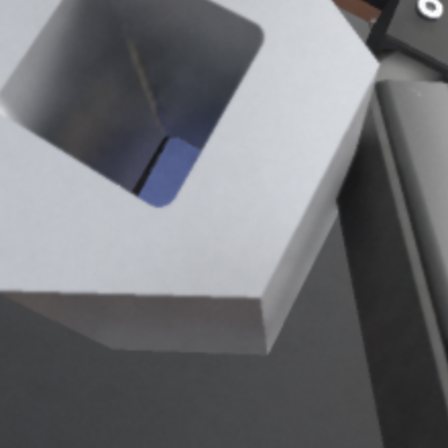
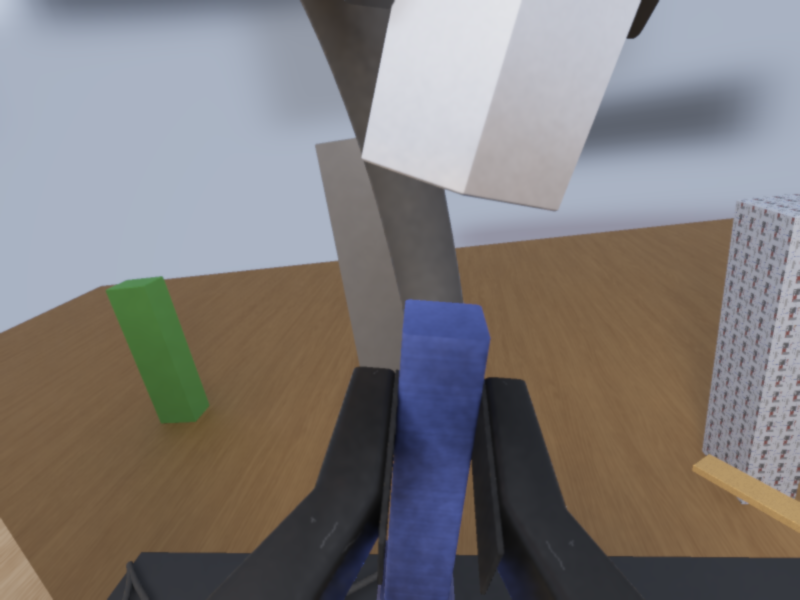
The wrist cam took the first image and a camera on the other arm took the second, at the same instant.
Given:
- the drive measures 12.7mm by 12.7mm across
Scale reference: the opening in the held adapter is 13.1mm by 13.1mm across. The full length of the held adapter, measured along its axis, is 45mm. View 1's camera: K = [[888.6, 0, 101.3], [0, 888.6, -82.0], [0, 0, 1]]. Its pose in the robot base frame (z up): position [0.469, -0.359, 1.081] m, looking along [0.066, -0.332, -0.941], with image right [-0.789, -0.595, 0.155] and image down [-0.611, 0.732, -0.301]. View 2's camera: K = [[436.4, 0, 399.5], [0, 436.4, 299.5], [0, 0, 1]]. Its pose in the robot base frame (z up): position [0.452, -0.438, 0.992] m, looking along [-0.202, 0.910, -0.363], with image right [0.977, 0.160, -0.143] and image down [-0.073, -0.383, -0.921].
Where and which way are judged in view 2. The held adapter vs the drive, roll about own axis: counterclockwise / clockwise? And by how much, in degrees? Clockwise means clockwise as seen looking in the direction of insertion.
Clockwise, 2°

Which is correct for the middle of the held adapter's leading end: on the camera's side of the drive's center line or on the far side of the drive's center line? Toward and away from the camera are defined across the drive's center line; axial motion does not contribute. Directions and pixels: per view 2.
Far side

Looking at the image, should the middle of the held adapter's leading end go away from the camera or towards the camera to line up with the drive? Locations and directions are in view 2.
Towards

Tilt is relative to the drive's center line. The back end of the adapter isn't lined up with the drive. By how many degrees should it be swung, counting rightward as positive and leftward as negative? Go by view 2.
-10°

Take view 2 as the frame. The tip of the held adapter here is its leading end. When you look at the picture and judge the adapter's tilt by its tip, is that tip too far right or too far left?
The tip is too far left.
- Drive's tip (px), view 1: [192, 202]
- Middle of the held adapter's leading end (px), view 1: [189, 214]
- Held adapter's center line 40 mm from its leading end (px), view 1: [139, 92]
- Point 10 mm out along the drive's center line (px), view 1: [198, 191]
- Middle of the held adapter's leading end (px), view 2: [457, 179]
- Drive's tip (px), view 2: [444, 318]
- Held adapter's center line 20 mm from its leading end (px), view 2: [502, 23]
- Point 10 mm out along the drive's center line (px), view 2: [451, 256]
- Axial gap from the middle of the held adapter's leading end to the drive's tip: 20.5 mm
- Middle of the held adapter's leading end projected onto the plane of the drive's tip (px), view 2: [443, 306]
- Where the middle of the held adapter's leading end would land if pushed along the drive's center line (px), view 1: [176, 233]

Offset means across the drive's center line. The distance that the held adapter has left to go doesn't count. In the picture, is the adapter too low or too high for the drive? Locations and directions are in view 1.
It's too low in the picture.

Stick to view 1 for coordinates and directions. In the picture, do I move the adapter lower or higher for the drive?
Move it higher in the picture.
